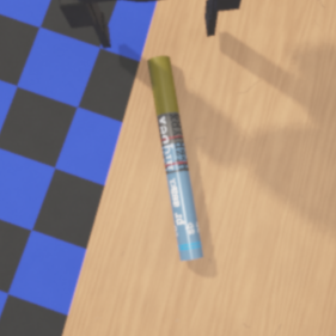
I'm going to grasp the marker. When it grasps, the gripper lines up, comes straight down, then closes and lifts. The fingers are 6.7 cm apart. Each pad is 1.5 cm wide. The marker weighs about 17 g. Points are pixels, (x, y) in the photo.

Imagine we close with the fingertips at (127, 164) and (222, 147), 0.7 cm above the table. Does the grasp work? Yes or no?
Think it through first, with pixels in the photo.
Way in: clear.
The fingers overlap it by 1.0 cm from their tips.
Width at the pads: 1.5 cm
Once gripped, the pads press on it head-on.
Weight: about 17 g
Center of mass: (174, 156), 0.1 cm horizontally from the middle of where it's gripped
The pads can hold that.
Answer: Yes
